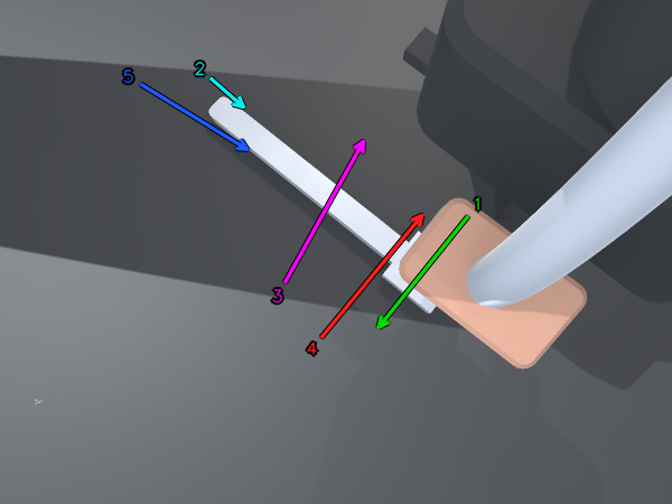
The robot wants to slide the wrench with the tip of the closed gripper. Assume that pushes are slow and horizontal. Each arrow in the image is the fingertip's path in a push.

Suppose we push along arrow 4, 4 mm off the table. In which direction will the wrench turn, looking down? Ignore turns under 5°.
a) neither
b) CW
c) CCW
c
